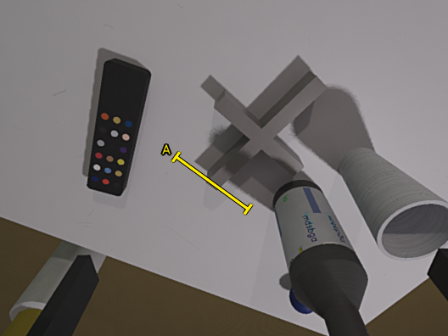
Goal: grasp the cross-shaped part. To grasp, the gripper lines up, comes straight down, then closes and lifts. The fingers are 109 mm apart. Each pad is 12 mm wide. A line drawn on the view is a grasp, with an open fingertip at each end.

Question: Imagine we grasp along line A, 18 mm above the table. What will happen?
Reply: It's held firmly, and lifts cleanly.
